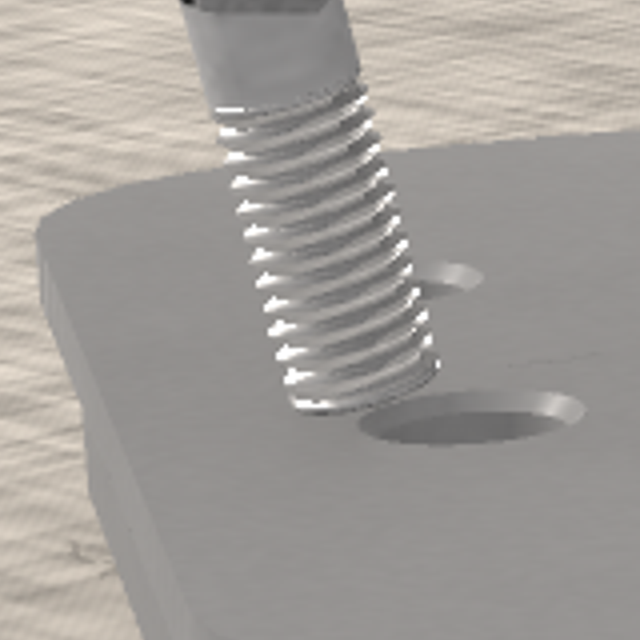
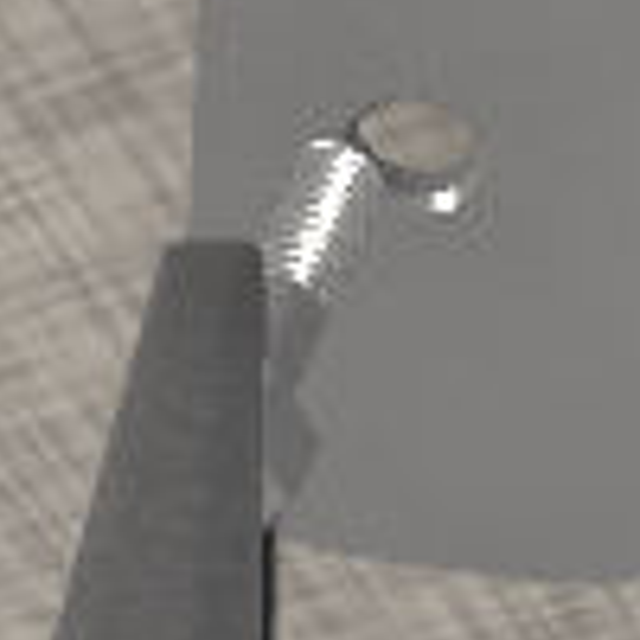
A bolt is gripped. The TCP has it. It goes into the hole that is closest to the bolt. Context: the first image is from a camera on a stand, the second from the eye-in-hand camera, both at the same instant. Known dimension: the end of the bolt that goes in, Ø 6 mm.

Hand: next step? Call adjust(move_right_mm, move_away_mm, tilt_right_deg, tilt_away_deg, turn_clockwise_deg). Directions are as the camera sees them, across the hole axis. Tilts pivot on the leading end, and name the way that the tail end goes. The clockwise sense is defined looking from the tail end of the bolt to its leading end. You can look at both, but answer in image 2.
adjust(4.0, -1.1, 11, -2, 0)
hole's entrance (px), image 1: [471, 416]
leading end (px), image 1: [366, 387]
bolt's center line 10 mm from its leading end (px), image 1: [297, 135]
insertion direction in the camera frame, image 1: [0.06, 0.98, 0.21]
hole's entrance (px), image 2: [412, 156]
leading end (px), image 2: [340, 177]
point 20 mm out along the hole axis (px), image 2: [376, 395]
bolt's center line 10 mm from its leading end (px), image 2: [285, 289]
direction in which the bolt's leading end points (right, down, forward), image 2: [0.30, -0.57, 0.77]
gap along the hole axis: 2 mm
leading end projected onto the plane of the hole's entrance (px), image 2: [344, 158]
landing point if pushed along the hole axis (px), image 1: [369, 432]
